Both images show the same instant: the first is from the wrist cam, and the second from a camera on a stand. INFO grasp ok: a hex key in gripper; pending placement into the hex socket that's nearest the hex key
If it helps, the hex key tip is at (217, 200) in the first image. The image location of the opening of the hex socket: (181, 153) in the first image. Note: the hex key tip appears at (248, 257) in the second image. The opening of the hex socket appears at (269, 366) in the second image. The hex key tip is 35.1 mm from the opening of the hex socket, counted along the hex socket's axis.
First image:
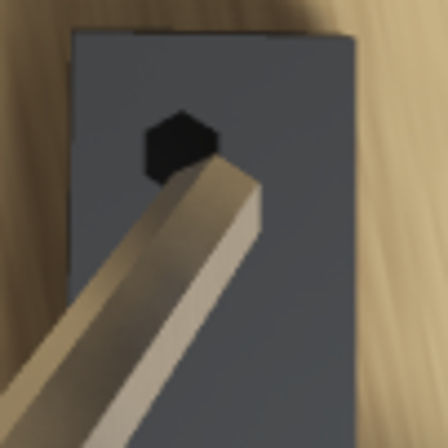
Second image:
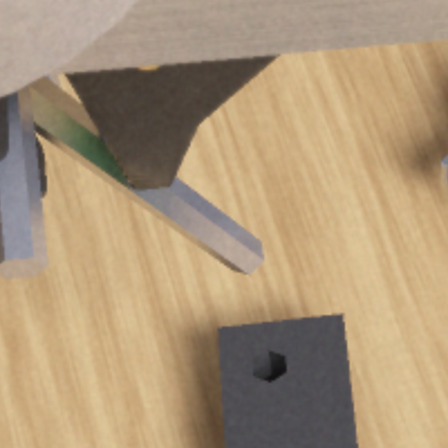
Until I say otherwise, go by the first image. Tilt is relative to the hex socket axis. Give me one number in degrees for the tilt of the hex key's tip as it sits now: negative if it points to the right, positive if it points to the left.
-19°
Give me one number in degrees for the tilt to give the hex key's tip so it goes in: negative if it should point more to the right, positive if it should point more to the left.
+19°
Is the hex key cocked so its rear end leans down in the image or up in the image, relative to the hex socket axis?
down
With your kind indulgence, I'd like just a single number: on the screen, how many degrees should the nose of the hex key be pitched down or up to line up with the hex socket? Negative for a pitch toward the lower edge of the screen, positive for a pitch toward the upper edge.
-14°
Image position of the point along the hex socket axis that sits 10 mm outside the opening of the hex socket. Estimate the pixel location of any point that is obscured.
(190, 165)
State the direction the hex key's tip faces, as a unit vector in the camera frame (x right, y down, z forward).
[0.31, -0.13, 0.94]
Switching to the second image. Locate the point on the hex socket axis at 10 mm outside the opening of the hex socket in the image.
(263, 337)
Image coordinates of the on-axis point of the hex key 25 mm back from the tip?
(183, 209)
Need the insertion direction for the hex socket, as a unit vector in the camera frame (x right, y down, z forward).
[0.06, 0.53, 0.84]
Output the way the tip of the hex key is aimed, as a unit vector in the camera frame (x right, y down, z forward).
[0.36, 0.24, 0.90]
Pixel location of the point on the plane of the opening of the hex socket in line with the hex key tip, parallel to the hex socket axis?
(268, 366)
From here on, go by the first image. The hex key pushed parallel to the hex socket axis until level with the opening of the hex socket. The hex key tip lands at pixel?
(180, 153)
